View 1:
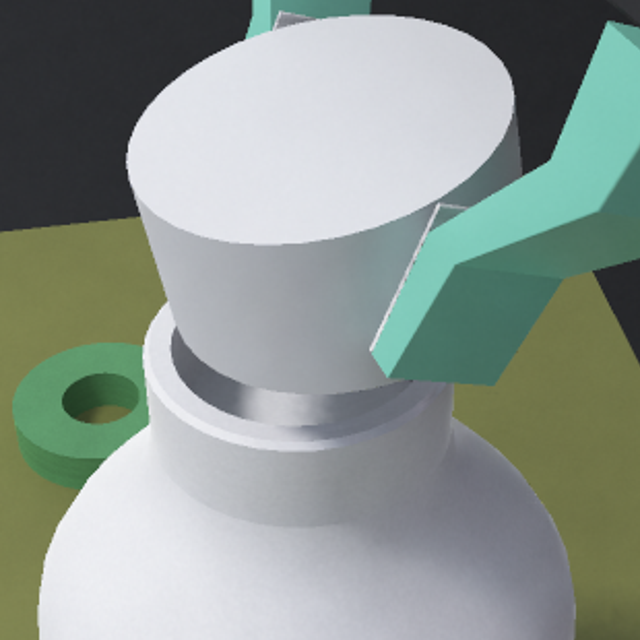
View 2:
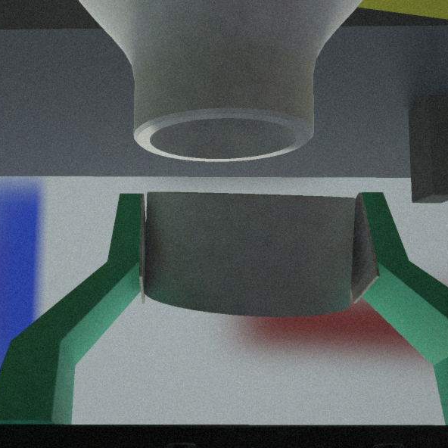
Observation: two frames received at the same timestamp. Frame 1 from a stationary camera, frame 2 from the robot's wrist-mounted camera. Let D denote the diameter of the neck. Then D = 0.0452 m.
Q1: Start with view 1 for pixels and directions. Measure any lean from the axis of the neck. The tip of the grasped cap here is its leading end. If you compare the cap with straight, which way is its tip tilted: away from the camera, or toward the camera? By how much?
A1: Away from the camera, 3 degrees
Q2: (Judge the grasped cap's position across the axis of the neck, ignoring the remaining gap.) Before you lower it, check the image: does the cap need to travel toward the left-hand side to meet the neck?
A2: Yes
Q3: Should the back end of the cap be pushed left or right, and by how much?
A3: Right, 9°
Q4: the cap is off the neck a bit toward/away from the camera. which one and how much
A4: toward, 3 mm
